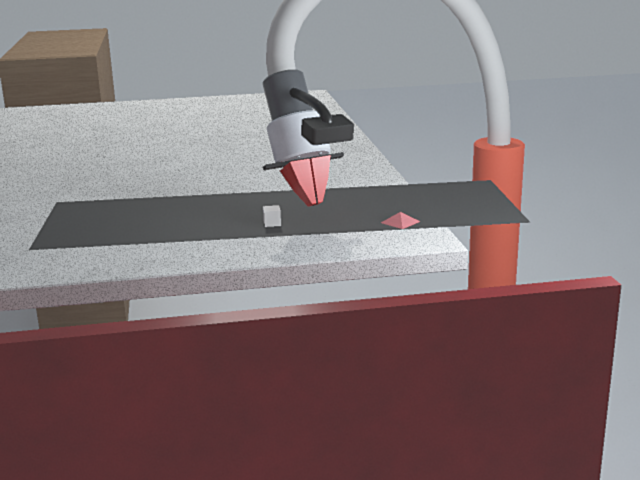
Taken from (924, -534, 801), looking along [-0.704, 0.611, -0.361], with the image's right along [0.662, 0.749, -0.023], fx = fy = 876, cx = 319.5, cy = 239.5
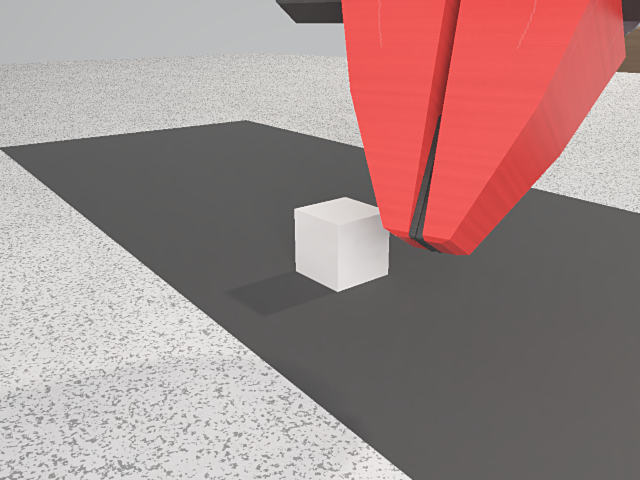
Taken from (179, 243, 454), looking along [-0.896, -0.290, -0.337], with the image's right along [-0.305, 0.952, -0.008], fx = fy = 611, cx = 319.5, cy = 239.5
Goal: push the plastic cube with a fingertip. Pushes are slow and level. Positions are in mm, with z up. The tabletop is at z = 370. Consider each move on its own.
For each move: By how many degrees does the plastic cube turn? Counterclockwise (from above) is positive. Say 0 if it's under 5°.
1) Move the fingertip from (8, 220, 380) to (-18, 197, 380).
40
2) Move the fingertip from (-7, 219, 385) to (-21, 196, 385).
58
